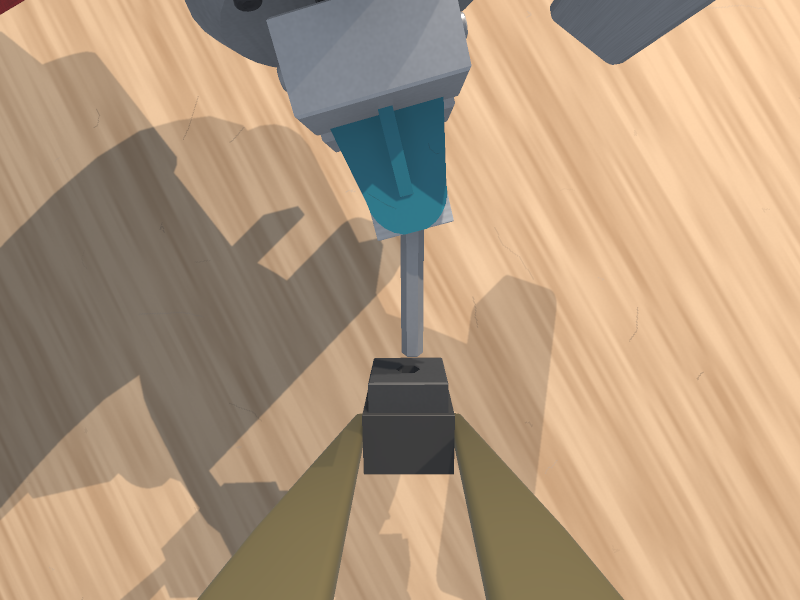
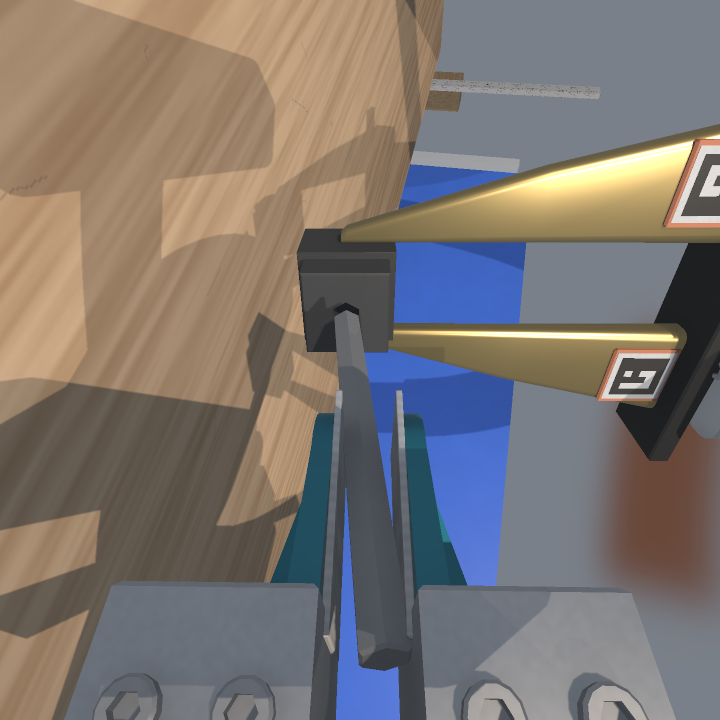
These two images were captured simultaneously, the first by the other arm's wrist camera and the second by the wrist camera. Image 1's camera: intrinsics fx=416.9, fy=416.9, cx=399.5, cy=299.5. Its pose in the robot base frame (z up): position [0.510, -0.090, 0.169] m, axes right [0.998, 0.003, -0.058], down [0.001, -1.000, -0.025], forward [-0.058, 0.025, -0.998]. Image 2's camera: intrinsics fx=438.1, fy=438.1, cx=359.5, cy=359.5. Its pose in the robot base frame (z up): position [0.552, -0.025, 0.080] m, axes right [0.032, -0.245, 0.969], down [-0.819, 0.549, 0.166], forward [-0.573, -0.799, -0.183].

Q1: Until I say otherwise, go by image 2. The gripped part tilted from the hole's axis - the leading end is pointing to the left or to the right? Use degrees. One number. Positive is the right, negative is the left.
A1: -6

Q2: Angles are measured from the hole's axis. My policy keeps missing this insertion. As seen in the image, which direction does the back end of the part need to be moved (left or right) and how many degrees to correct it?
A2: Left, 6 degrees

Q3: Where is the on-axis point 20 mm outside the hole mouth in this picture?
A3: (341, 369)

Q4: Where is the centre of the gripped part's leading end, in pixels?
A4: (346, 321)

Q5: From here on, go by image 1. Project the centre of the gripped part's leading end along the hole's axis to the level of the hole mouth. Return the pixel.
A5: (412, 369)

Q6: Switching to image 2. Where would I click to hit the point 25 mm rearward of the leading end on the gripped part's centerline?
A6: (355, 397)

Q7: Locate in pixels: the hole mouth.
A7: (346, 315)

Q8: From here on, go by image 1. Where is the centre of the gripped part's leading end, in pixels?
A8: (412, 353)

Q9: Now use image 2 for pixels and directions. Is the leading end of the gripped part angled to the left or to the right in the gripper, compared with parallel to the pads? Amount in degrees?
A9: left, 6 deg

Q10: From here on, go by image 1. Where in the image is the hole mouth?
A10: (408, 369)

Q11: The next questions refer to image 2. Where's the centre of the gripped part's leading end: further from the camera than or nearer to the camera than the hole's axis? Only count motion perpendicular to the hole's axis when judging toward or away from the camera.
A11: nearer

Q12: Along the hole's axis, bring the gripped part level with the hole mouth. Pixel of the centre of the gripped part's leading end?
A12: (347, 311)

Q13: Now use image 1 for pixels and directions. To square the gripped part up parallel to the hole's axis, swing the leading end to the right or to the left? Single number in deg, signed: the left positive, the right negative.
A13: 0
